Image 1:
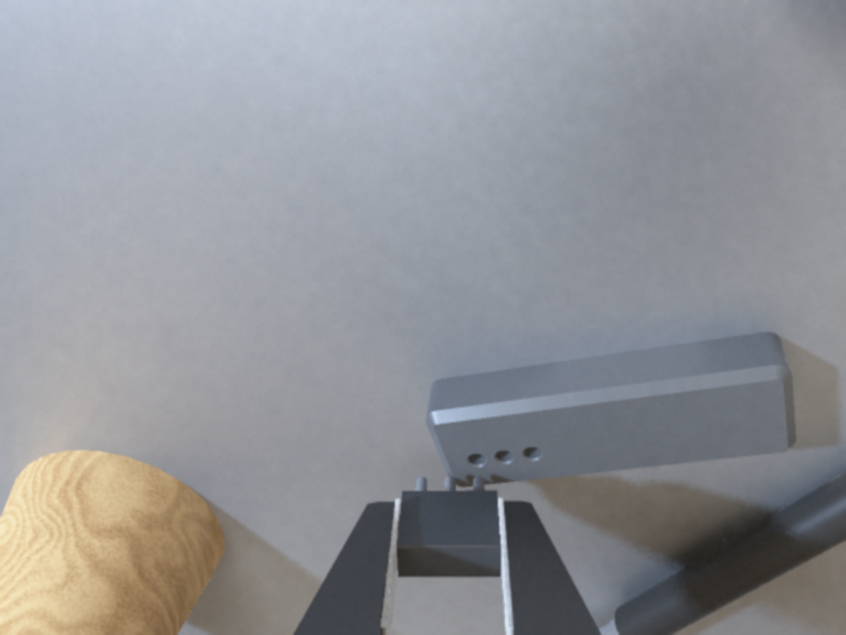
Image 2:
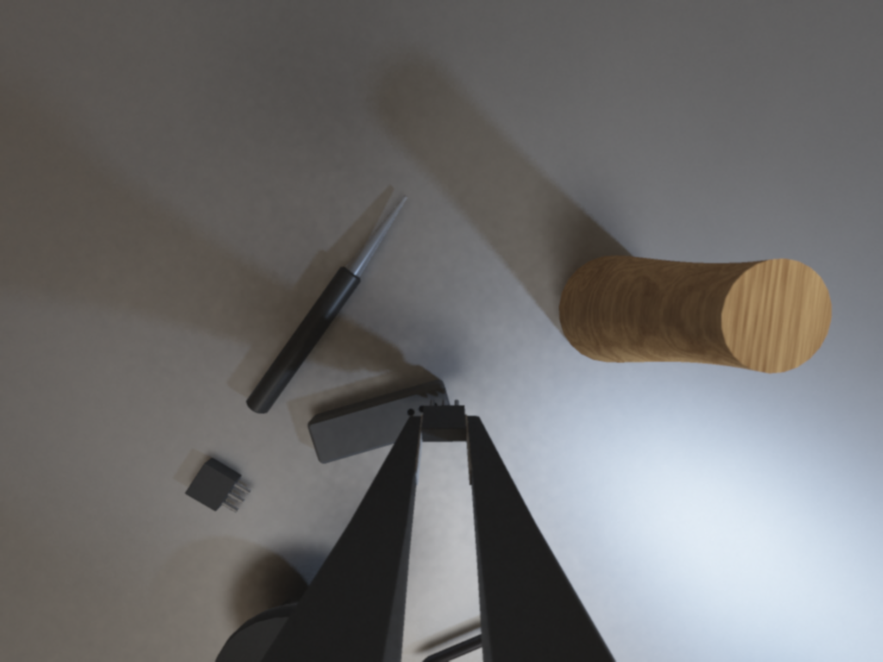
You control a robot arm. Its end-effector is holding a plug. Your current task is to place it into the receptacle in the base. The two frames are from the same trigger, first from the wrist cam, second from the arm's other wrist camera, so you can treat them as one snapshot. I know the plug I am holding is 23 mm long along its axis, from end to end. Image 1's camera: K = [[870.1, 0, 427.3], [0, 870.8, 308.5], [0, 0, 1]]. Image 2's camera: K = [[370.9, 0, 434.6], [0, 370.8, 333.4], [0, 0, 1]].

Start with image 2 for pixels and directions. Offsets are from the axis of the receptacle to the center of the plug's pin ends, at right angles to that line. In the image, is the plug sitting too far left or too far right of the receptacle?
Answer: Right
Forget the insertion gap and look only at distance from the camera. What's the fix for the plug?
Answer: Move it away from the camera.
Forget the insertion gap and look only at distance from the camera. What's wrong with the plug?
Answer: Too close to the camera.
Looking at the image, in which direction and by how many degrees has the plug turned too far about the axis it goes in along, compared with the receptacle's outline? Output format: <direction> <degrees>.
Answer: clockwise 14
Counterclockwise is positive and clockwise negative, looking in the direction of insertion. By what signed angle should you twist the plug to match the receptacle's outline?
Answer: +14°
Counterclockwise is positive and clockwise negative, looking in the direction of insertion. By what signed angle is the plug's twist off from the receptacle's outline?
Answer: -14°
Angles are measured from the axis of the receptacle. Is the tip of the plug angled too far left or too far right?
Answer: Too far right
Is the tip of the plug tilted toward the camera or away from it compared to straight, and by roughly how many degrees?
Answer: Toward the camera, 16°
